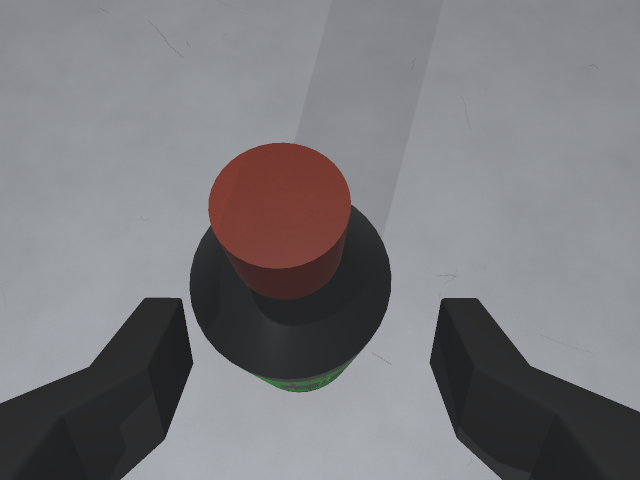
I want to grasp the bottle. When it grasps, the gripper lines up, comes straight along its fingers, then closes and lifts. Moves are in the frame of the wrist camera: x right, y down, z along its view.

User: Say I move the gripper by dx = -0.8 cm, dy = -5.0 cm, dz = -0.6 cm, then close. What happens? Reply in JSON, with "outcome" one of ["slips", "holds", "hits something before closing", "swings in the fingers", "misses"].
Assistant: {"outcome": "holds"}
